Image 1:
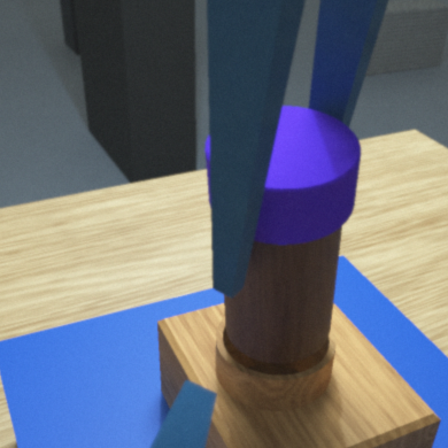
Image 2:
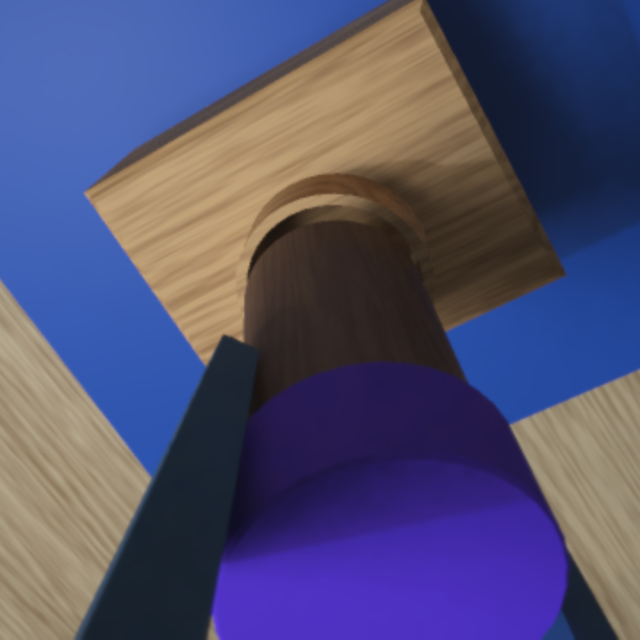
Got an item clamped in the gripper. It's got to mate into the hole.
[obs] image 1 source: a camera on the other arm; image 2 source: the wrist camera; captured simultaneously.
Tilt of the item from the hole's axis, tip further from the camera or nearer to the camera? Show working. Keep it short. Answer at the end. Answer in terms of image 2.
If it were straight, the item would be seen about 27° from end-on
It's seen about 29° from end-on
Its back end leans 29 - 27 = 2° further from the camera, so its tip points nearer to the camera
Final answer: Nearer
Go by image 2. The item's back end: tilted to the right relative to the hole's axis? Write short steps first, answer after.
Tip at (333, 302)
50 mm back along its center line: (379, 528)
If it were straight, that would be at (314, 513)
The difference has a component of 66.3 px to the right
At about 9.38 px/mm, that's 66.3 / 9.38 = 7.1 mm
Its back end leans asin(7.1 / 50) = 8° that way, so its tip points to the left
Final answer: Yes
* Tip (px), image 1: (278, 322)
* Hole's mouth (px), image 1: (276, 337)
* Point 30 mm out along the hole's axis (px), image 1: (283, 252)
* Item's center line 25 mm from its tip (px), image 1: (280, 257)
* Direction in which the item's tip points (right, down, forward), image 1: [-0.02, 0.72, 0.70]
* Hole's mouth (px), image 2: (334, 288)
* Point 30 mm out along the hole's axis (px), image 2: (325, 381)
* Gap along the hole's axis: 5.9 mm
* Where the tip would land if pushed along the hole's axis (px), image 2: (335, 287)
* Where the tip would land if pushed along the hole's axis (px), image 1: (276, 337)
